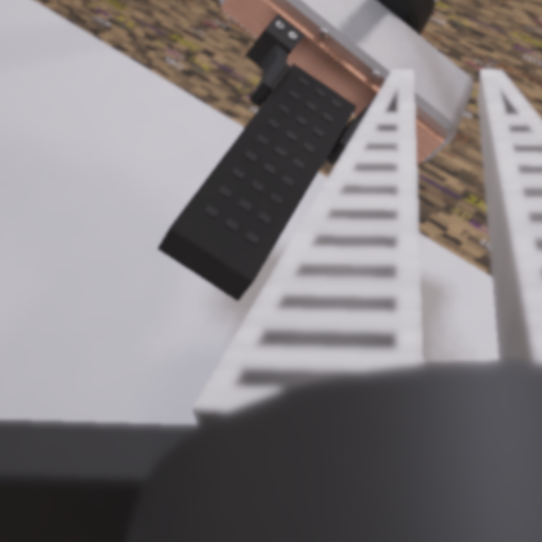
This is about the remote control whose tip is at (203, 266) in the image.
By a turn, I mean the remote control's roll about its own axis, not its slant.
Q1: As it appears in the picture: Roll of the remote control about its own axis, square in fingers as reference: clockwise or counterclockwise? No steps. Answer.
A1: Counterclockwise

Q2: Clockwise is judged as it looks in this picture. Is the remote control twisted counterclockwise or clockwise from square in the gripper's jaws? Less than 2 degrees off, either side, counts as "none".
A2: Counterclockwise

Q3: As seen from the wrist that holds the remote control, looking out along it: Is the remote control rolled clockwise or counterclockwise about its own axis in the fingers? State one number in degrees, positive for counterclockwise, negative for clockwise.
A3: -5.8

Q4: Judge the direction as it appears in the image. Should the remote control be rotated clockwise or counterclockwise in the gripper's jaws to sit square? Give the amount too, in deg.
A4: 5.8 degrees clockwise
